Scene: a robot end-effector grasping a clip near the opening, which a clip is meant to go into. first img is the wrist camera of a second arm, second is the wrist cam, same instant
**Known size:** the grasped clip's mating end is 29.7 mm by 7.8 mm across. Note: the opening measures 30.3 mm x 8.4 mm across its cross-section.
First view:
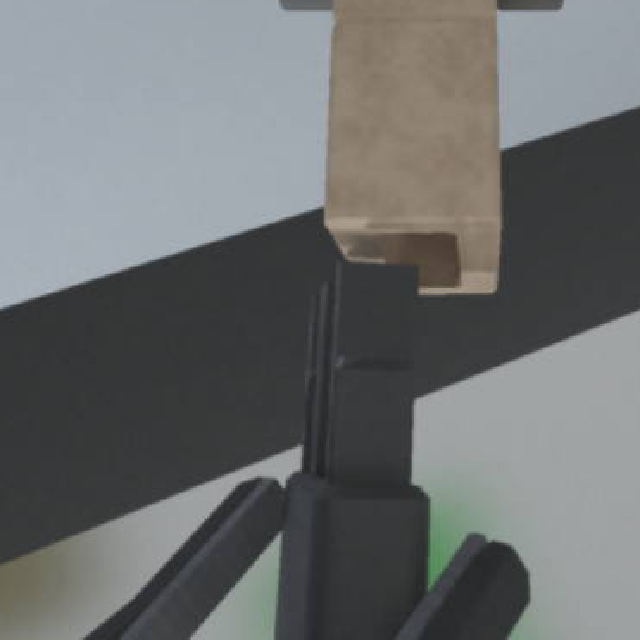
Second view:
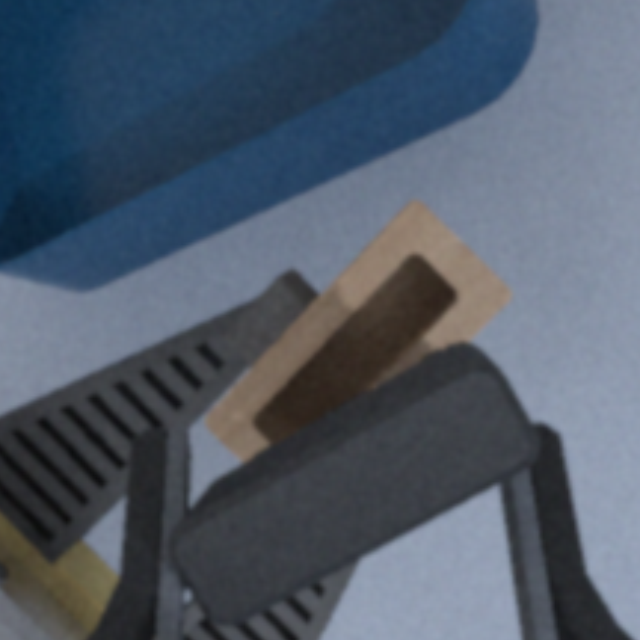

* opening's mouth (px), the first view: [423, 263]
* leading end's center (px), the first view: [360, 281]
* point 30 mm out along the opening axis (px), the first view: [421, 548]
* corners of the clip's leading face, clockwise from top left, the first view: [341, 260], [420, 265], [375, 298], [312, 294]
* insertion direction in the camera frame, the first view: [-0.01, -0.94, 0.34]
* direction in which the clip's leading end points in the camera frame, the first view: [0.02, -0.95, 0.30]
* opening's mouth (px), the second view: [352, 361]
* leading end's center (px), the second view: [360, 427]
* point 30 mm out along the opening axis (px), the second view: [326, 389]
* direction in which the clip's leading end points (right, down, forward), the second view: [0.13, -0.19, 0.97]
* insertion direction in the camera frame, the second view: [0.18, -0.20, 0.96]
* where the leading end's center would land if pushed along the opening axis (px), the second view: [362, 424]
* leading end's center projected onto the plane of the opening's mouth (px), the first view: [361, 255]

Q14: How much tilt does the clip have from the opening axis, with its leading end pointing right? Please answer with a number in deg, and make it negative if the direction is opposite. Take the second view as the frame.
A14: -3

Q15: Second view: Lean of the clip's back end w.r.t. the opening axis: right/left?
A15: right

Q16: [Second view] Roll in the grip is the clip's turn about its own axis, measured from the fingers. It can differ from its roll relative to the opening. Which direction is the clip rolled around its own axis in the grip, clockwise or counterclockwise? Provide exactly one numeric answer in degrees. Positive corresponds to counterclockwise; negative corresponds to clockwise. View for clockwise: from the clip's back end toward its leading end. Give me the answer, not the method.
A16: 30

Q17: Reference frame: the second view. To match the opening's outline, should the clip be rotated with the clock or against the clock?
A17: against

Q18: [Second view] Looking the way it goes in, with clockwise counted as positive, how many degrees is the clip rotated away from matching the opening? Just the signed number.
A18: +16

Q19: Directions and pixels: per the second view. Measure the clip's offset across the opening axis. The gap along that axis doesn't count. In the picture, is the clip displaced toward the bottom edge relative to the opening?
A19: Yes

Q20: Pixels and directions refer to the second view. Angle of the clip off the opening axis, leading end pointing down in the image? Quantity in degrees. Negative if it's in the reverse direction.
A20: 1

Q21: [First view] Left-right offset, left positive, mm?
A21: 7.0 mm

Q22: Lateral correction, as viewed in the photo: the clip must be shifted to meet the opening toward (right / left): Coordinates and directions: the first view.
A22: Right
